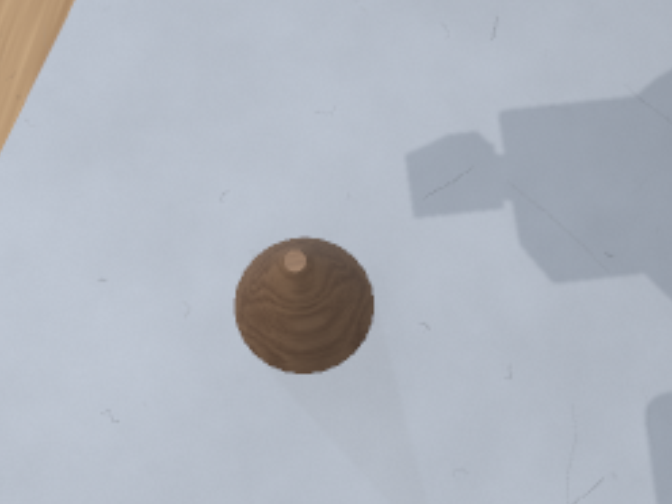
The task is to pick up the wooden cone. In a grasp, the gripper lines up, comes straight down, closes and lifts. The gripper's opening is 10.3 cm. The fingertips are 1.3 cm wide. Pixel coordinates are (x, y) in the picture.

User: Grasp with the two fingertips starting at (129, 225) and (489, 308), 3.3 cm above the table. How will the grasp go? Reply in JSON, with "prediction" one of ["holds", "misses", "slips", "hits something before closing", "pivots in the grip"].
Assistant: {"prediction": "holds"}
